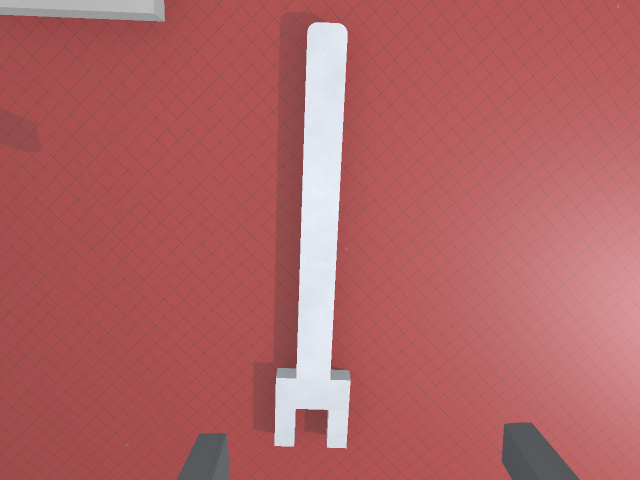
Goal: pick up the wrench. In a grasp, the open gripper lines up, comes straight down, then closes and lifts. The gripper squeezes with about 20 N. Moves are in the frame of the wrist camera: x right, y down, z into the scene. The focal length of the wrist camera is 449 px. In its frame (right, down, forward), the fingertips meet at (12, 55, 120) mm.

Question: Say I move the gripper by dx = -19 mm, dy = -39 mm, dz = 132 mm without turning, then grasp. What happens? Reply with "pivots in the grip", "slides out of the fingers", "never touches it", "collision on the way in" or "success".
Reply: success

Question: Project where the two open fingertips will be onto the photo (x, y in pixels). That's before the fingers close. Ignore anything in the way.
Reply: (242, 271) and (372, 267)

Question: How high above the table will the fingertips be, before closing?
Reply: 6 mm

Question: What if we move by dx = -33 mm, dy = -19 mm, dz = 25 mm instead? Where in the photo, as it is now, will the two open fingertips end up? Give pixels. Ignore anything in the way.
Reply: (143, 355) and (369, 348)

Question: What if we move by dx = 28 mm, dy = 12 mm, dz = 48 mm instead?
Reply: (329, 422) and (524, 415)
